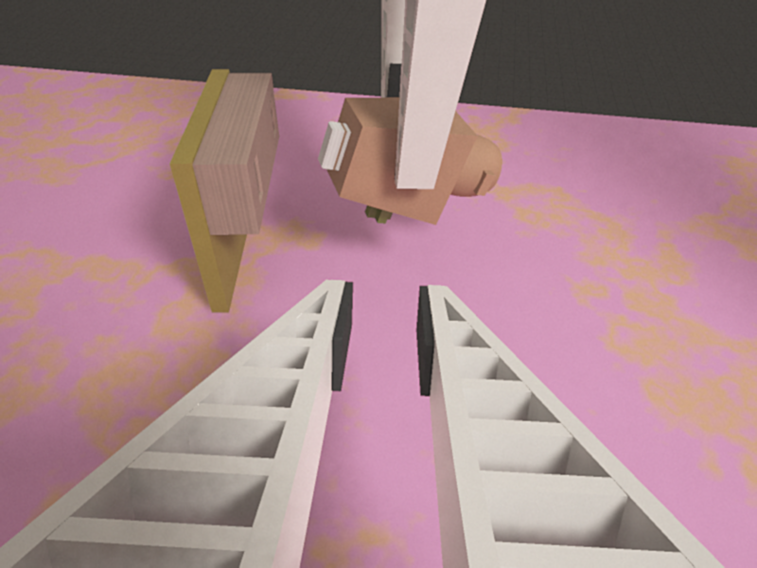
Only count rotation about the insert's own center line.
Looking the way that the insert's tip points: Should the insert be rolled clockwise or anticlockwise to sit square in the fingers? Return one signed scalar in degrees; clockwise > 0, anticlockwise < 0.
+6
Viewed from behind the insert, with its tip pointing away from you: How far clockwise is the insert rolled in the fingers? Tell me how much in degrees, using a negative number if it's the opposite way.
-6
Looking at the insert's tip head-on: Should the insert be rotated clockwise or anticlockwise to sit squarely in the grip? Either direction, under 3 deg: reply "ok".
anticlockwise
